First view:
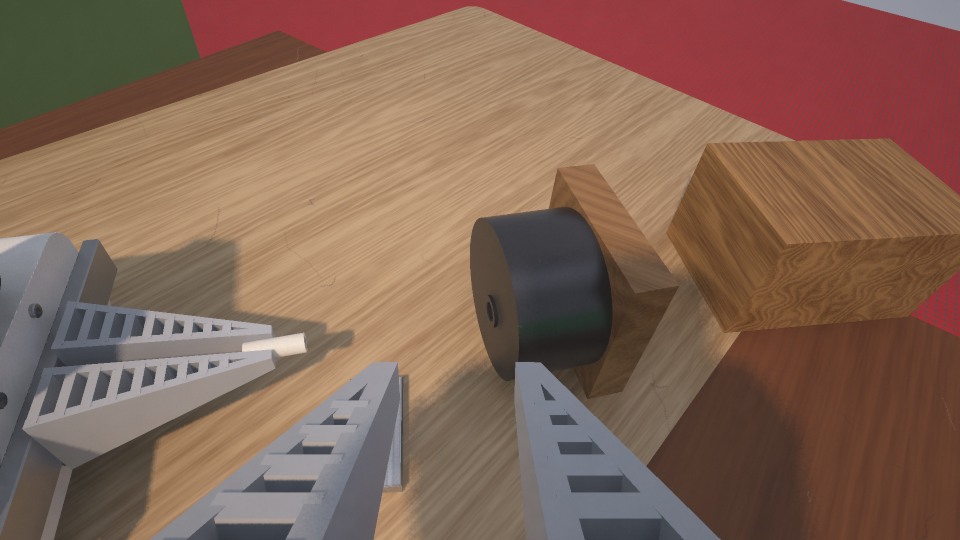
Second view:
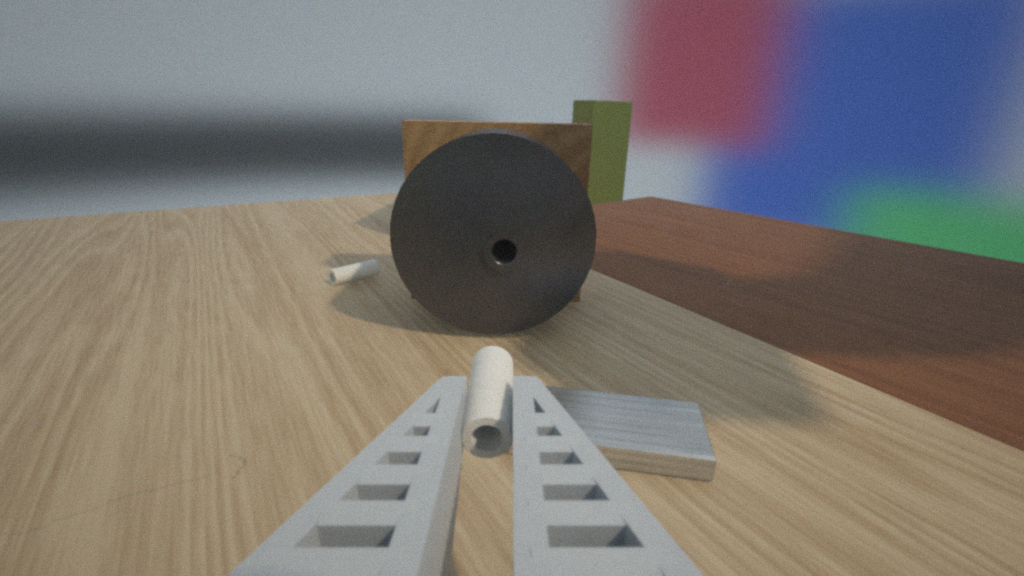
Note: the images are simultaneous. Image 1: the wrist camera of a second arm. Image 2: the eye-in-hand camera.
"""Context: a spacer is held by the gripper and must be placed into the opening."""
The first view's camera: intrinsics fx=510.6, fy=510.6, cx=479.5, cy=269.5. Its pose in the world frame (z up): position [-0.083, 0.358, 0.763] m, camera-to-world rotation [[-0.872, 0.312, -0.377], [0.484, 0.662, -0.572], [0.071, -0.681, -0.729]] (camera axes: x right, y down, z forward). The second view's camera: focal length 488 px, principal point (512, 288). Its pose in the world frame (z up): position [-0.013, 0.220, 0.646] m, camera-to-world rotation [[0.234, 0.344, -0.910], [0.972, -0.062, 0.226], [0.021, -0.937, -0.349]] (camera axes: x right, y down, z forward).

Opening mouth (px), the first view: (489, 311)
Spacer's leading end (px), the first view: (305, 342)
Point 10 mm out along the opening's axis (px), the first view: (465, 315)
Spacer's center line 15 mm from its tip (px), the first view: (262, 349)
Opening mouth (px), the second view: (504, 252)
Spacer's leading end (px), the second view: (492, 364)
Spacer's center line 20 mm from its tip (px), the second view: (487, 432)
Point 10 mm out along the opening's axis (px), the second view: (503, 261)
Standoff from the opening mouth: 71 mm
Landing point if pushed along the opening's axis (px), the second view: (500, 253)
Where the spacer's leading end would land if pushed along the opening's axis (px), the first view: (488, 310)
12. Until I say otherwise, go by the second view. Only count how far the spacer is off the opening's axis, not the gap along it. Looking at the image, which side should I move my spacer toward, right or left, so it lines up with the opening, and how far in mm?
Right, 1 mm
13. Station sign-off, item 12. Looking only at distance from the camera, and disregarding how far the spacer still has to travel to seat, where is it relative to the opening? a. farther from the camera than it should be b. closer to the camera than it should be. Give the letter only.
a
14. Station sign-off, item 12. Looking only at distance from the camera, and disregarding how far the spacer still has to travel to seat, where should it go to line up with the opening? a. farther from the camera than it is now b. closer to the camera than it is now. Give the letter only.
b
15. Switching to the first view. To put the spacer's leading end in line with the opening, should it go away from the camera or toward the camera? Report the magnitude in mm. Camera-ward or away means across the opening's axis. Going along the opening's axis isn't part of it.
Toward, 1 mm
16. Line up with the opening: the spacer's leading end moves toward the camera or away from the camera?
Toward
